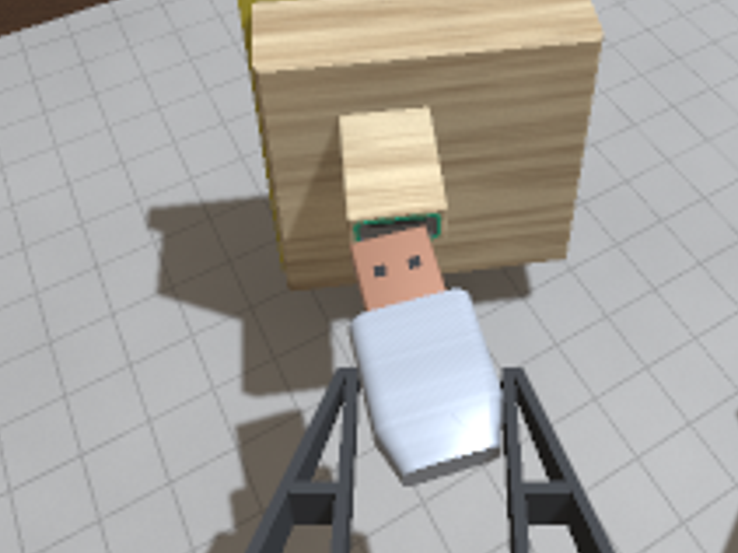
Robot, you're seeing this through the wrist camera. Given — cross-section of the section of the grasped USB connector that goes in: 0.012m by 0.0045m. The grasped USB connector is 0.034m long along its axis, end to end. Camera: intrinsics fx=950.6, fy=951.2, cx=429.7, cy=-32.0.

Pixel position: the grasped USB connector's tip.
(388, 241)
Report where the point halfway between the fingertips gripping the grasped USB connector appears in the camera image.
(430, 376)
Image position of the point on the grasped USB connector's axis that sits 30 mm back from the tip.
(444, 436)
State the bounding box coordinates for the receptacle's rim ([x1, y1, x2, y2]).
[358, 216, 436, 244]
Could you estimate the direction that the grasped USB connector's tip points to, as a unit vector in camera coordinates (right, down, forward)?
[-0.28, -0.68, 0.68]
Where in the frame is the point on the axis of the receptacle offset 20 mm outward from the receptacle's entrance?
(412, 344)
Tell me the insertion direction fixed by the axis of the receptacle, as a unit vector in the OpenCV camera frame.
[-0.13, -0.63, 0.76]
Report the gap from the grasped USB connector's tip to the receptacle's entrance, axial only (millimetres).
5.7 mm
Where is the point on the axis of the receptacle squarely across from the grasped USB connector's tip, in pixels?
(402, 260)
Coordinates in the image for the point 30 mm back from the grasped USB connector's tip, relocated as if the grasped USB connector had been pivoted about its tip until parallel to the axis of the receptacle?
(411, 436)
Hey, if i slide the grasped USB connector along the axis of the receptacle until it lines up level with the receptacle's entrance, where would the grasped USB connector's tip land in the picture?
(384, 210)
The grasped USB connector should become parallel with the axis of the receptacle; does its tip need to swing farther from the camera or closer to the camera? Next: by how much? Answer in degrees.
Farther, 5°
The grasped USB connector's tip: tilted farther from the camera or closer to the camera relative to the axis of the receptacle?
Closer
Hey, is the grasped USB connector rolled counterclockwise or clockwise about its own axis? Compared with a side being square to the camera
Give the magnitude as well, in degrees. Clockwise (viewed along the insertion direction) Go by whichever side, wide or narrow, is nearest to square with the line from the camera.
Clockwise, 8°
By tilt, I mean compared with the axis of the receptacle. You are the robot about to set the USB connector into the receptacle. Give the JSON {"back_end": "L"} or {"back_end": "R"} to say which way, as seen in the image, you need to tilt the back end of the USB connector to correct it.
{"back_end": "L"}
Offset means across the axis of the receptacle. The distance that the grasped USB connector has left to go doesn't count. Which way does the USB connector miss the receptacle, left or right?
left
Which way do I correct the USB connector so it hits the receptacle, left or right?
right
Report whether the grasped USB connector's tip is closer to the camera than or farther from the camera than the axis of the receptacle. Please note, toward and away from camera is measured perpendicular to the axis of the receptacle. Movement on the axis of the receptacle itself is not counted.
Closer
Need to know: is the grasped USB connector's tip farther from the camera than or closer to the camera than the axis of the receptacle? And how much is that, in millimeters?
Closer, 5.7 mm
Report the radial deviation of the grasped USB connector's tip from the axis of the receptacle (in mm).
6.0 mm
